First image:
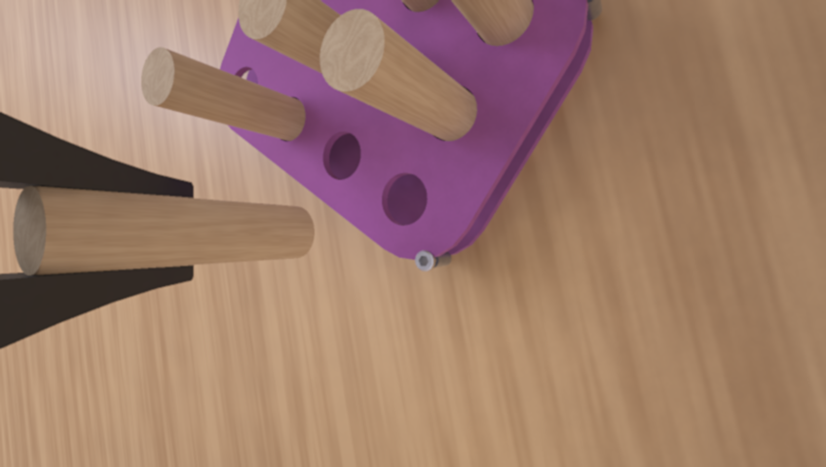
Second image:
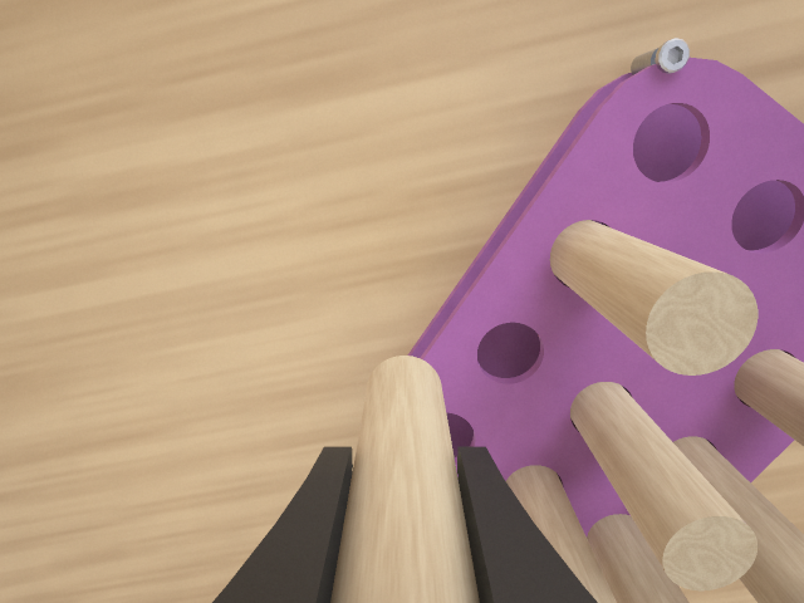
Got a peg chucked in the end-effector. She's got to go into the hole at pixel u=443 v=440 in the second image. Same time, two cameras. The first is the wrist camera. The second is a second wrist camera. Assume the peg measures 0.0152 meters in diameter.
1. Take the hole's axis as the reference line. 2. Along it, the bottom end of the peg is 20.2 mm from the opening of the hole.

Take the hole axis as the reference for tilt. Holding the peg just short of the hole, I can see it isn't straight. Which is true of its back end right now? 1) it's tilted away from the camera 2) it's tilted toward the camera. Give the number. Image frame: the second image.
2
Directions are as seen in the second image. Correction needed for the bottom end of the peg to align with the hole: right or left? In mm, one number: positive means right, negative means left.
8
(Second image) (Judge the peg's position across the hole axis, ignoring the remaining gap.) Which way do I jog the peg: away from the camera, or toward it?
away
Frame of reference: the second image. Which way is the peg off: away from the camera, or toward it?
toward
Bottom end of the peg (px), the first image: (295, 232)
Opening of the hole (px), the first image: (403, 199)
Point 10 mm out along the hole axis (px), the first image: (386, 196)
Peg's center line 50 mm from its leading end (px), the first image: (91, 230)
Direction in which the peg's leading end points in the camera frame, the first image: [0.52, 0.00, 0.85]
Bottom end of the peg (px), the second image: (404, 390)
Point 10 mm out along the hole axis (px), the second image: (447, 464)
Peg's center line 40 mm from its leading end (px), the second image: (404, 528)
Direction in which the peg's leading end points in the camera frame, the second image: [0.00, -0.27, 0.96]
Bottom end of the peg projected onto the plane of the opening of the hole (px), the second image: (404, 351)
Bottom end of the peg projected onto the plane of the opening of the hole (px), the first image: (340, 232)
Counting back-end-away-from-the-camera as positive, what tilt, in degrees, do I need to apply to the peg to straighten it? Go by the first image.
-2.4 degrees
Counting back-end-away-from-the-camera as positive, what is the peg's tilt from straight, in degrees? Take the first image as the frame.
2.4 degrees
